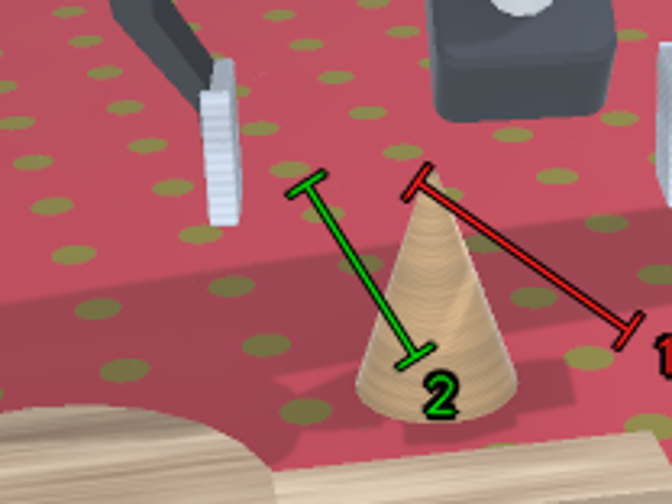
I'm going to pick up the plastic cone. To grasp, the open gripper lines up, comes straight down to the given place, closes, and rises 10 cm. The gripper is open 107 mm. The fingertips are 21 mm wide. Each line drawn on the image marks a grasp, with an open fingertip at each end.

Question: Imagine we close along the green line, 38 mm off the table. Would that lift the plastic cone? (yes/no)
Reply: no
